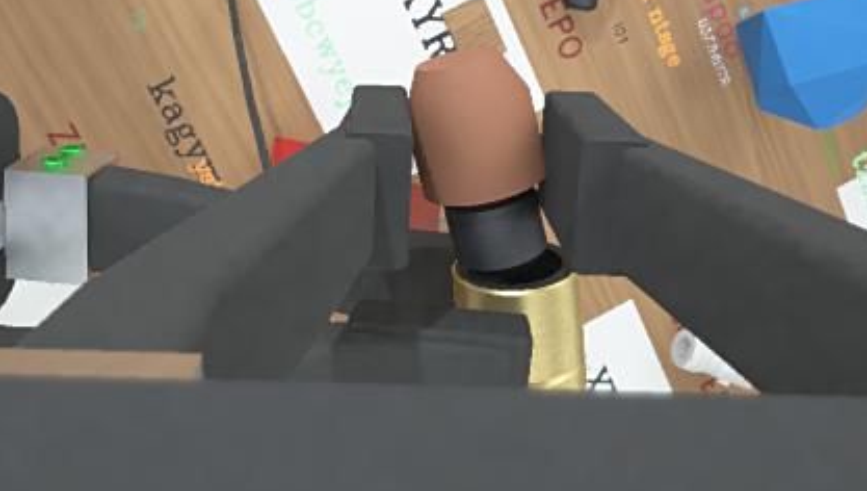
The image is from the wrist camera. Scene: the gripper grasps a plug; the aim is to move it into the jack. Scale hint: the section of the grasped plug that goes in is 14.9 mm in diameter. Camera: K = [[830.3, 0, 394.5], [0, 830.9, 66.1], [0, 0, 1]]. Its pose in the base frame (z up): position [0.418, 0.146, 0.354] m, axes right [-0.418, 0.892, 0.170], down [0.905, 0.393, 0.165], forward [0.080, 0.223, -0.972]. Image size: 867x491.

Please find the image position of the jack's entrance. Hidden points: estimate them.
[514, 263]
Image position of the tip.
[504, 261]
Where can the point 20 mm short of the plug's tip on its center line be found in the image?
[476, 144]
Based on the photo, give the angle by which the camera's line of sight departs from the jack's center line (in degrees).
65
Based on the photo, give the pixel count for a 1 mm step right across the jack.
6.2
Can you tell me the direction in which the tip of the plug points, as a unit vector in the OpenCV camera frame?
[0.24, 0.96, 0.17]
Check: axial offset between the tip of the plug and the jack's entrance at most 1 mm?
Yes
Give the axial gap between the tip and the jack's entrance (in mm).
0.9
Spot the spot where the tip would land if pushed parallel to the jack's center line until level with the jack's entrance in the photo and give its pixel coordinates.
[504, 266]
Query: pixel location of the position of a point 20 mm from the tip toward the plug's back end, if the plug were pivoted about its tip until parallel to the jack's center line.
[494, 142]
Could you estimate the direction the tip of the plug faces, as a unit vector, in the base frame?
[0.78, 0.63, 0.03]
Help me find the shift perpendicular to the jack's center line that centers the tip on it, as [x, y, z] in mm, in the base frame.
[-1.0, 1.6, -0.6]
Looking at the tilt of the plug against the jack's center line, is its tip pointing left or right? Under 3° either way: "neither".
Right
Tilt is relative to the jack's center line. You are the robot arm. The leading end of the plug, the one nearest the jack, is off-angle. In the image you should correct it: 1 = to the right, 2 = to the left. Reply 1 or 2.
2
